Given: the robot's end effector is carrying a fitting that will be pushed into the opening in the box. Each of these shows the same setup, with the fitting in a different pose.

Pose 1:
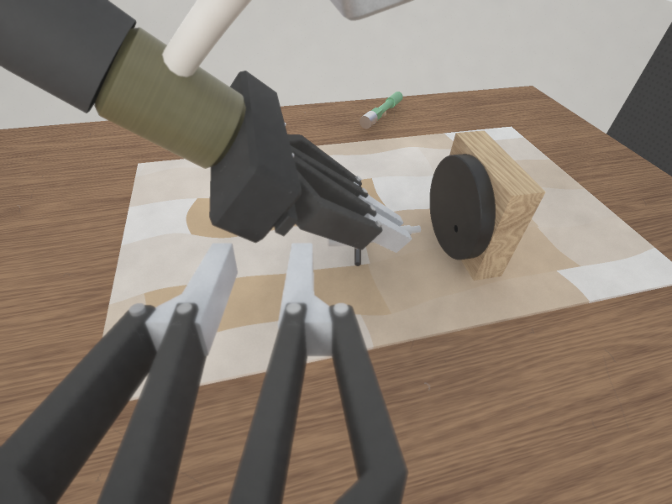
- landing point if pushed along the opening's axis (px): (452, 224)

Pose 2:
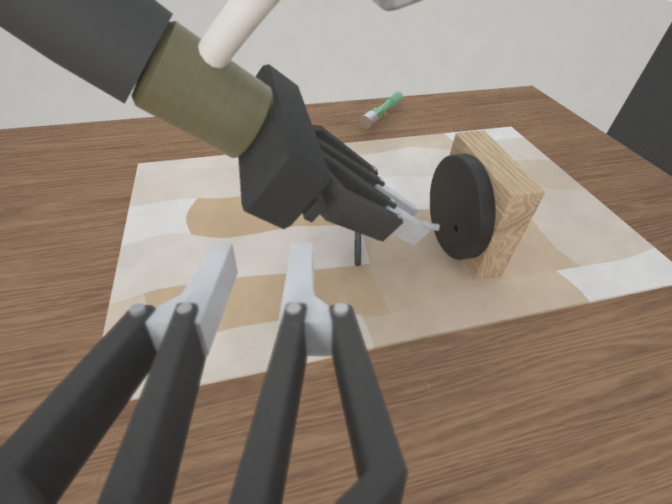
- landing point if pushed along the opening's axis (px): (453, 225)

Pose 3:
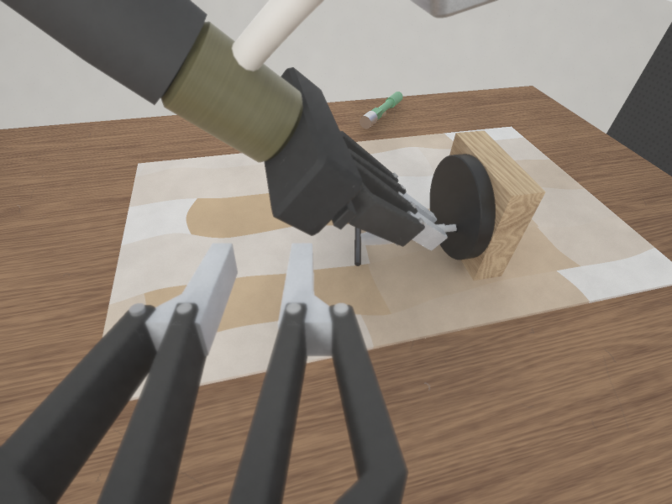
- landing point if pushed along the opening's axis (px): (456, 227)

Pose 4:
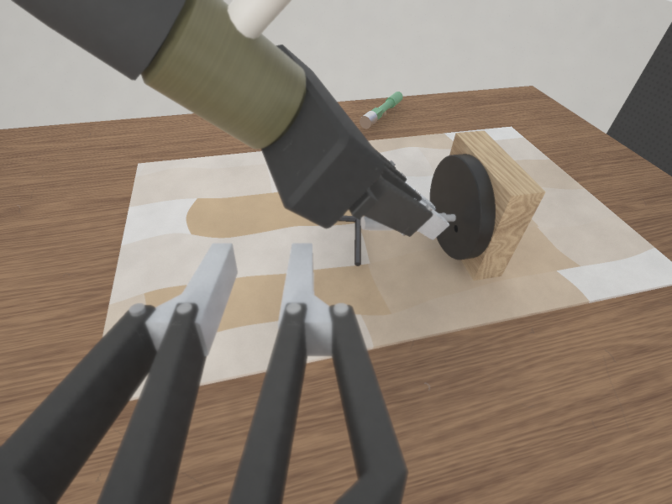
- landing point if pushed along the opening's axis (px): (459, 217)

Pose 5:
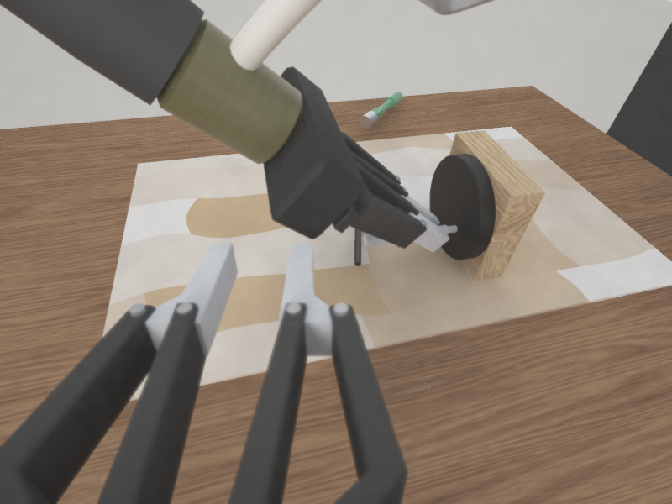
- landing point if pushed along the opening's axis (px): (456, 228)

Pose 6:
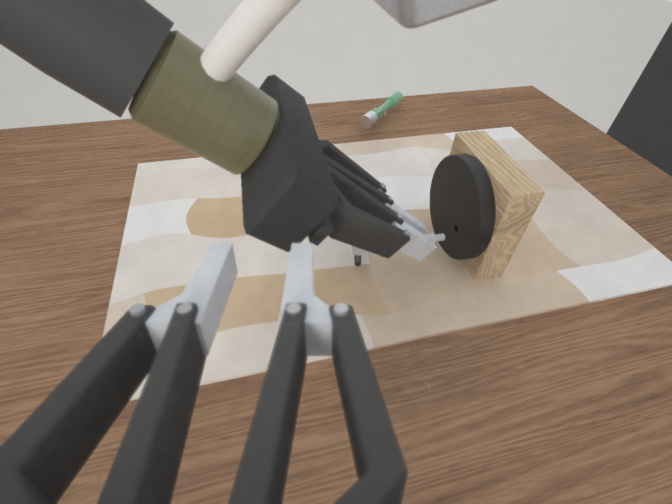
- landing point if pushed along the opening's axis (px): (458, 235)

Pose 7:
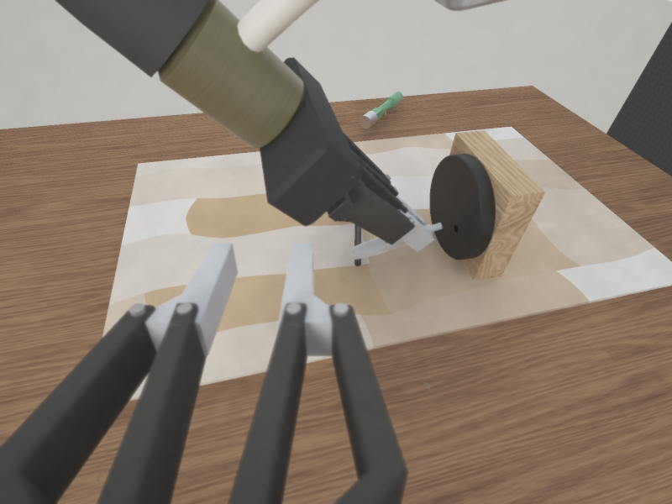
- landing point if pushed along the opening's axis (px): (452, 224)

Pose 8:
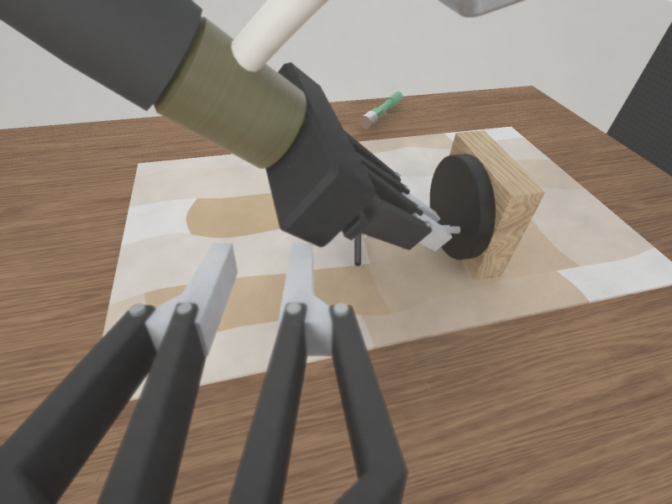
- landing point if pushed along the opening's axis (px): (459, 229)
